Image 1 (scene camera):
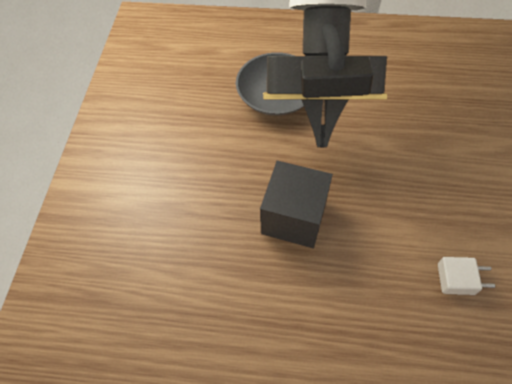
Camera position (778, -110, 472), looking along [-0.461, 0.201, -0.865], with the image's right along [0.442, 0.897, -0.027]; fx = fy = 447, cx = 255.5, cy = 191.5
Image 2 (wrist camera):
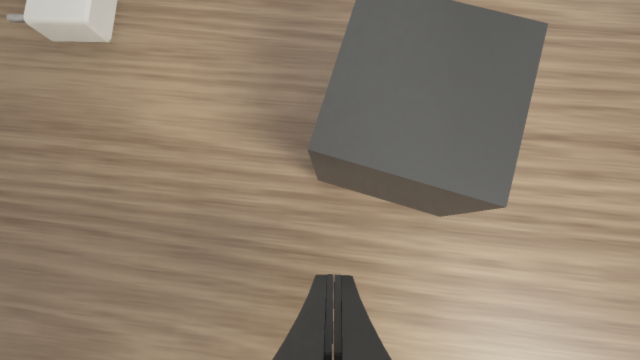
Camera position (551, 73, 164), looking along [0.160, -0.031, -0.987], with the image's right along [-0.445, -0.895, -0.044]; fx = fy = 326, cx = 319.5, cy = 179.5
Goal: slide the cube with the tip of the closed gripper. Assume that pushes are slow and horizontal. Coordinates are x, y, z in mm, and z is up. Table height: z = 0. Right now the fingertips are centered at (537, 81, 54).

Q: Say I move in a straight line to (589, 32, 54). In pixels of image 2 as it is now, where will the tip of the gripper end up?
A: (391, 83)

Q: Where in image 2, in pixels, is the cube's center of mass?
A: (408, 118)

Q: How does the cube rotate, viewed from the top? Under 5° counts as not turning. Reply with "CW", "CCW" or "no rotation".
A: CW
